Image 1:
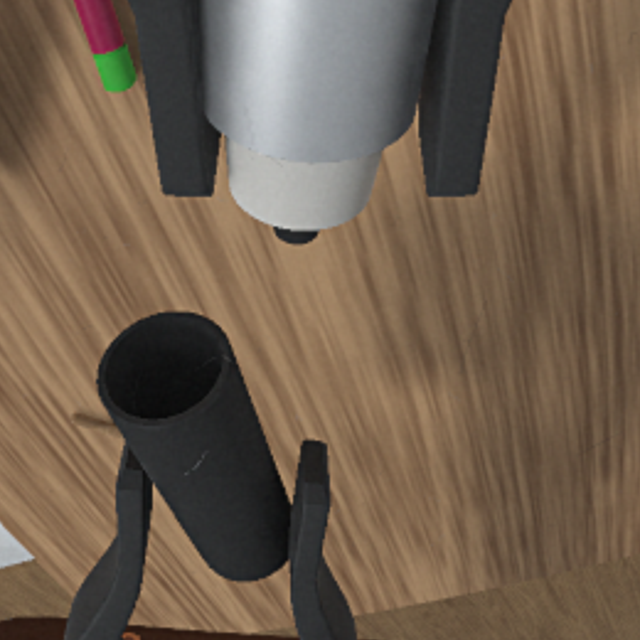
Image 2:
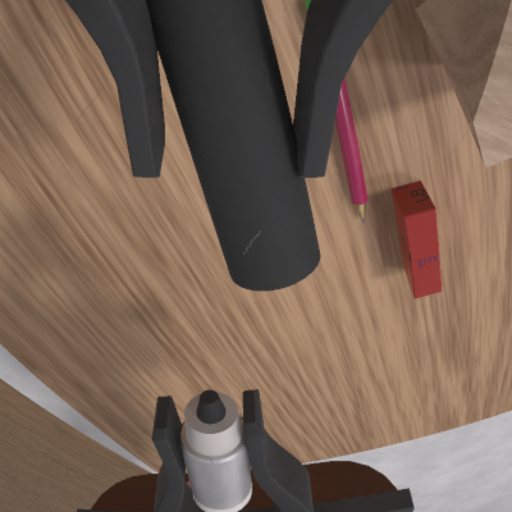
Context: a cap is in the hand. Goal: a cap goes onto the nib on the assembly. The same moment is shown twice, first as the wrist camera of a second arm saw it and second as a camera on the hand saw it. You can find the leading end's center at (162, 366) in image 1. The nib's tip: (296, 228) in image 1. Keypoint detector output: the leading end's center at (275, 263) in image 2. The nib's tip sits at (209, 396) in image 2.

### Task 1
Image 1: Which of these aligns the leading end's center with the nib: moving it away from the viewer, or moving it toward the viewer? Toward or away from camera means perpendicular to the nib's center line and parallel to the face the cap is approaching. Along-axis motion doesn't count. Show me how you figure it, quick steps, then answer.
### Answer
Image 1: leading end at (162, 366), nib at (296, 228)
Image 2: leading end at (275, 263), nib at (209, 396)
Let g be the gap along the axis, d the offset away from image 1's camera, and s the offset to the right in image 1
s ≈ -13.6 mm
In image 1 it looks 17.5 mm out along the axis: 0.72 g - 0.69 d - 0.08 s = 17.5
In image 2 it looks 22.3 mm out along the axis: 0.62 g + 0.77 d + 0.16 s = 22.3
Solving: g = 30.1 mm, d = 7.6 mm
=> Toward
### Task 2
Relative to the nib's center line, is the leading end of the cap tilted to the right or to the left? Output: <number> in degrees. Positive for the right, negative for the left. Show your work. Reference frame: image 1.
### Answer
Leading end at (162, 366)
50 mm back along its center line: (247, 534)
If it were straight, that would be at (182, 547)
The difference has a component of 65.9 px to the right
At about 6.03 px/mm, that's 65.9 / 6.03 = 10.9 mm
Its back end leans asin(10.9 / 50) = 13° that way, so its leading end points to the left
=> -13
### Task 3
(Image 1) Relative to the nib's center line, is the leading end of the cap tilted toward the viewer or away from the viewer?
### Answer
Toward
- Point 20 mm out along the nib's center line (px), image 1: (284, 365)
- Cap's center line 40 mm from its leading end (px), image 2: (215, 45)
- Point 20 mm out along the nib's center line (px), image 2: (200, 330)
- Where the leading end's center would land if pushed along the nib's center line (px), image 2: (273, 371)
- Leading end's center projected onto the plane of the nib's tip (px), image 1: (147, 173)
